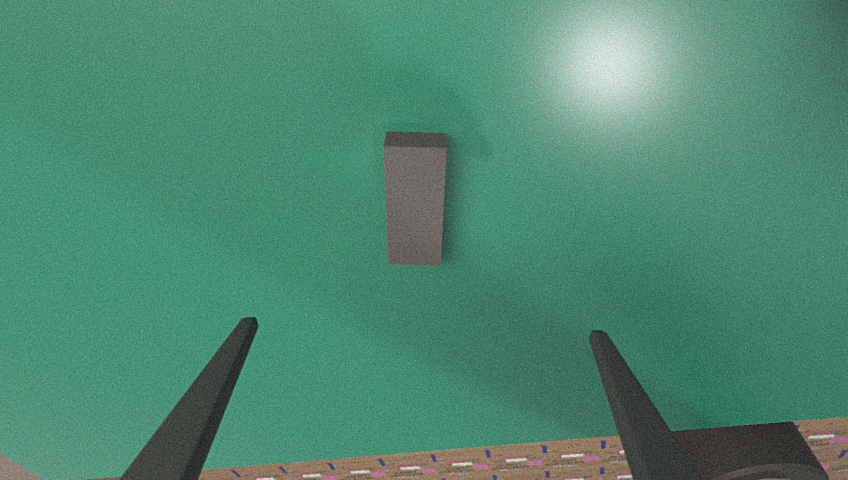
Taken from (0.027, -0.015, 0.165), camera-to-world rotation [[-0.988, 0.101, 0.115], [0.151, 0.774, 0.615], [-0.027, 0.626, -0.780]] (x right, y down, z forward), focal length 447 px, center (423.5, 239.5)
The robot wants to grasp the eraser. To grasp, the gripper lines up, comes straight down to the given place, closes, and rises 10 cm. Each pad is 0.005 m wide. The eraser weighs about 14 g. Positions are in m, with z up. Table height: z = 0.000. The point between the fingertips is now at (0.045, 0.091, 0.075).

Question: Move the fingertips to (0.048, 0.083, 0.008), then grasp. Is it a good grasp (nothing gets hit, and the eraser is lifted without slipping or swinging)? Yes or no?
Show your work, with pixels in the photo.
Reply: Open fingertips: (294, 186) and (540, 194)
Their height above the table: 0.008 m
Way in: clear.
The fingers overlap it by 0.005 m from their tips.
Width at the pads: 0.022 m
Once gripped, the pads press on it head-on.
Weight: about 14 g
Center of mass: (415, 203), 0.007 m horizontally from the middle of where it's gripped
The pads can hold that.
Answer: Yes
